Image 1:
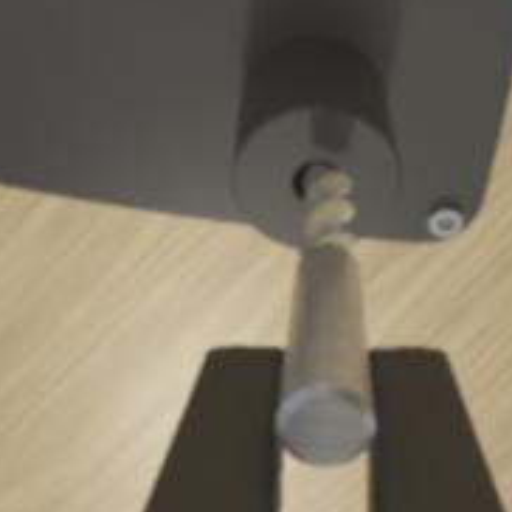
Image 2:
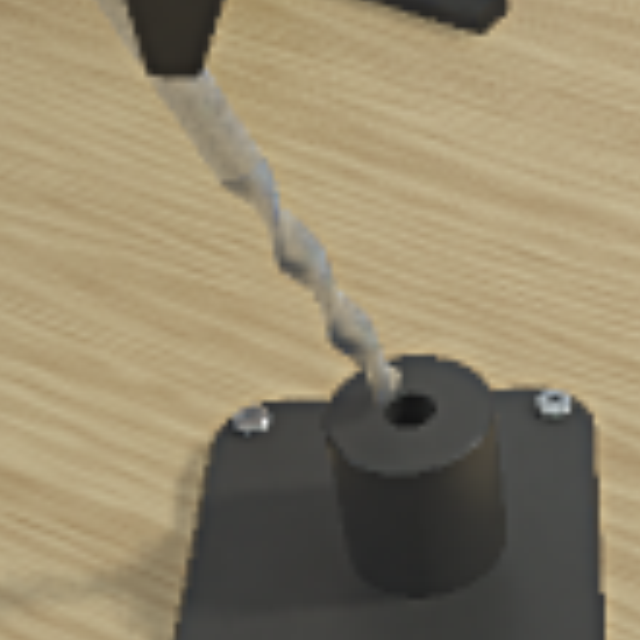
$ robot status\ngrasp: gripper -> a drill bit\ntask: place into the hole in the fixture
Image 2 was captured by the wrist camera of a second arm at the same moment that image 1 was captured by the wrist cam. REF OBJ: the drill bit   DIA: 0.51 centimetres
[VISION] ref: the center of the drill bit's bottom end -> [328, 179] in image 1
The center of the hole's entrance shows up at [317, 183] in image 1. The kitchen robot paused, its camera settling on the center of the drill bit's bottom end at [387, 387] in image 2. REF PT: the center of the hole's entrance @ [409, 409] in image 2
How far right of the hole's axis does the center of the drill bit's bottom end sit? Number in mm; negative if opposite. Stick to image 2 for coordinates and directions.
-2.1
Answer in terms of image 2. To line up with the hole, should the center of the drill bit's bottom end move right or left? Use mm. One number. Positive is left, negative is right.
-2.1
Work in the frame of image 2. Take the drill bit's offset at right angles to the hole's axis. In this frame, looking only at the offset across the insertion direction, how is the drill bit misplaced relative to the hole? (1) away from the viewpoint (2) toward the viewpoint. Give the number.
1
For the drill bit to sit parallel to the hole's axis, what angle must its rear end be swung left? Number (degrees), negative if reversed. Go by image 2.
-18
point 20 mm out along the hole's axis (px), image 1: [321, 280]
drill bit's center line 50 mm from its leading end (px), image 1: [326, 329]
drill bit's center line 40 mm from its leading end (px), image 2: [222, 140]
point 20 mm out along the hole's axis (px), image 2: [390, 279]
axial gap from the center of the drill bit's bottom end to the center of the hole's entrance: 2.9 mm
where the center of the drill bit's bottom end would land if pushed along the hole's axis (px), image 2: [390, 405]
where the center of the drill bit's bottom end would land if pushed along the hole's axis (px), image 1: [327, 167]
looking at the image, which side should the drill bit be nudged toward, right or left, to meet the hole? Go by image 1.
left
